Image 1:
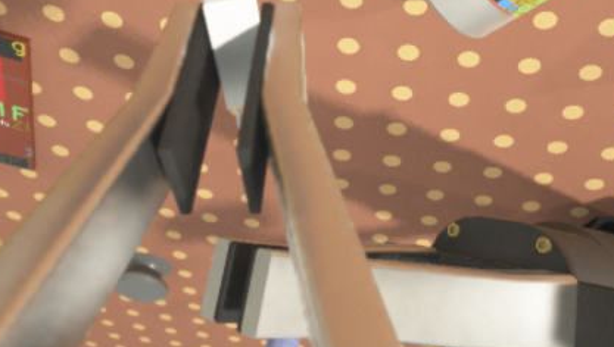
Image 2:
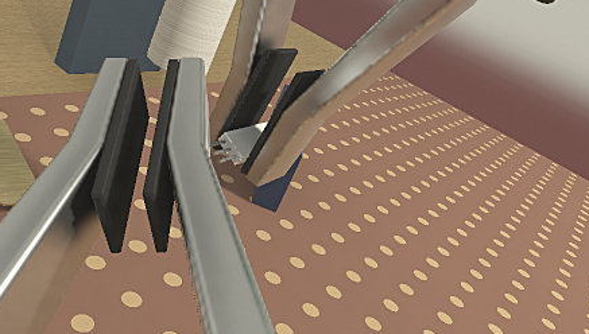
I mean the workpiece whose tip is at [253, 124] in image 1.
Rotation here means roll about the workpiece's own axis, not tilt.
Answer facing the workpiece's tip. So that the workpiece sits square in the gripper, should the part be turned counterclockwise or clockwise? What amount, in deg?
16 degrees counterclockwise
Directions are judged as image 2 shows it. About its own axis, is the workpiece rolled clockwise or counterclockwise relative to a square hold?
clockwise
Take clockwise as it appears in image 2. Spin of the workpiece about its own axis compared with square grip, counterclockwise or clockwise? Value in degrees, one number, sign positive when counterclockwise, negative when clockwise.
-16
